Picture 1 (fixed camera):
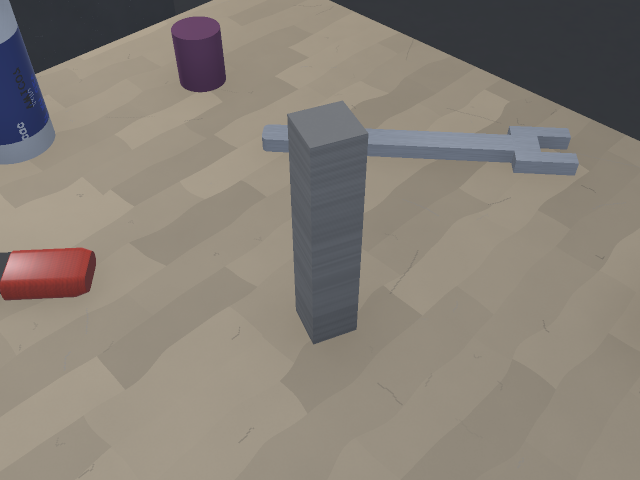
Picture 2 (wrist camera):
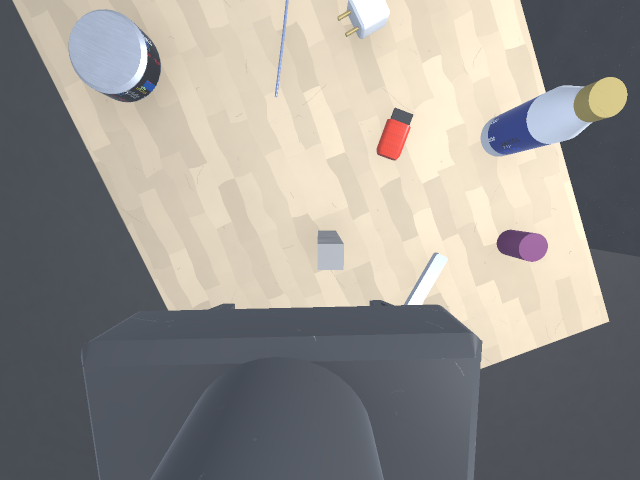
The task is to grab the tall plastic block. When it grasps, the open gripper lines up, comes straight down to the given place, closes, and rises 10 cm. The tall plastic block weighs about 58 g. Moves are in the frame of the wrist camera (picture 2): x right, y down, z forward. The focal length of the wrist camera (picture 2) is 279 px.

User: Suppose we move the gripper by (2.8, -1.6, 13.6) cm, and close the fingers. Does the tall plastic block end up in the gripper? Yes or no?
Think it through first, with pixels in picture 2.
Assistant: Open fingertips: (304, 258) and (373, 256)
Their height above the table: 8.7 cm
Way in: clear.
The fingers overlap it by 3.3 cm from their tips.
Width at the pads: 2.4 cm
Once gripped, the pads press on it head-on.
Weight: about 58 g
Center of mass: (328, 246), 0.7 cm horizontally from the middle of where it's gripped
The pads can hold that.
Answer: Yes

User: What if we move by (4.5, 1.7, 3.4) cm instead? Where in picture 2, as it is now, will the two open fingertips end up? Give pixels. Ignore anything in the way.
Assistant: (322, 320) and (430, 318)

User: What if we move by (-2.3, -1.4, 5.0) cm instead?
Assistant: (224, 269) and (323, 267)

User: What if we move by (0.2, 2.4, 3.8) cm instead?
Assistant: (256, 330) and (362, 328)
